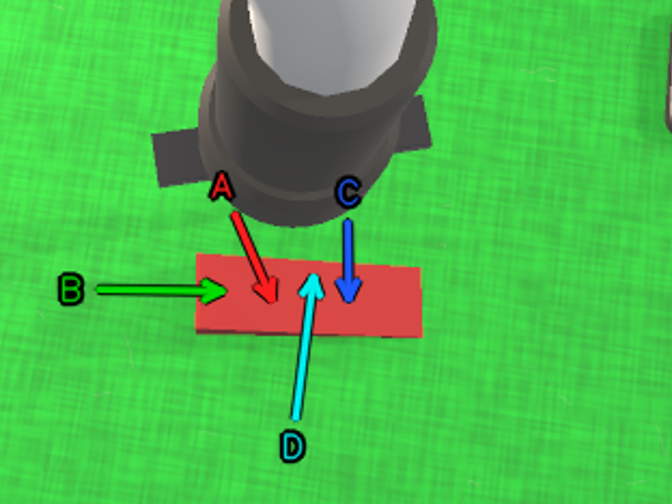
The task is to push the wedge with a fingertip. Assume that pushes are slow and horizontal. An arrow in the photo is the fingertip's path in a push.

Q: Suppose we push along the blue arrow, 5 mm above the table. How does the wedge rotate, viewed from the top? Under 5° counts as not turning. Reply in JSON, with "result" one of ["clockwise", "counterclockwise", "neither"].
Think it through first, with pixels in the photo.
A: The push goes from (347, 222) to (348, 298).
In the photo, it goes mostly down.
The center of mass is at (278, 297).
The push's line passes right of the center of mass.
Pushing down, right of the center of mass, turns it clockwise.
Answer: {"result": "clockwise"}
